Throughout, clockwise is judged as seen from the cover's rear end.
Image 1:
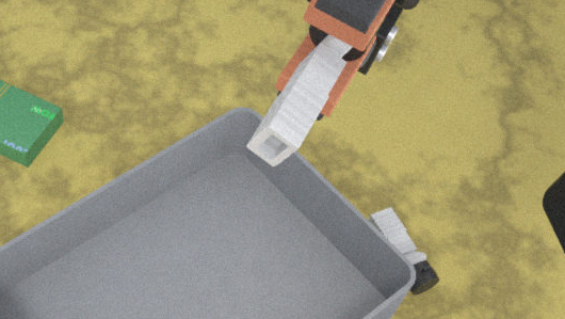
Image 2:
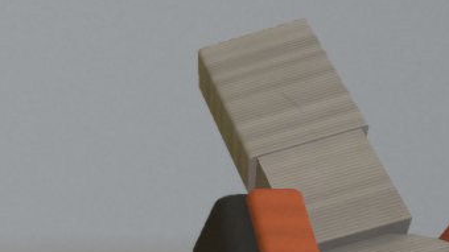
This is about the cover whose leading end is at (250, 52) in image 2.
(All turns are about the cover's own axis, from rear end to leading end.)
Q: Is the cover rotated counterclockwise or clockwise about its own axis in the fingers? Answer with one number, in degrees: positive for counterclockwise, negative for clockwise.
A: 15

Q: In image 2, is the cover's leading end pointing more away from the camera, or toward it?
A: away
